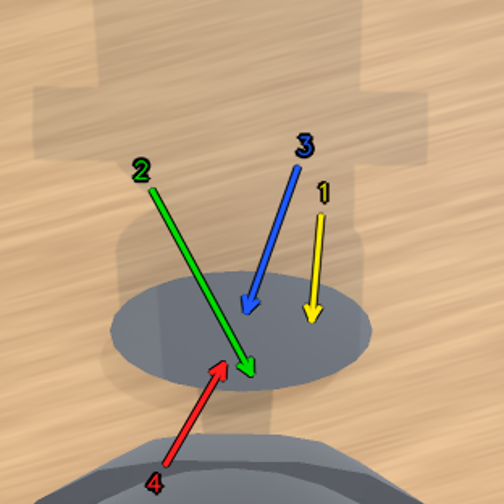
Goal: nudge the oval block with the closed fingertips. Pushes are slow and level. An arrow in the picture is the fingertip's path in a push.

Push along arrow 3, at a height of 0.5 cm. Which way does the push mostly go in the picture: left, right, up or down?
down

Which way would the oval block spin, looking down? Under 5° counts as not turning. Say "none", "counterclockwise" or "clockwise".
none
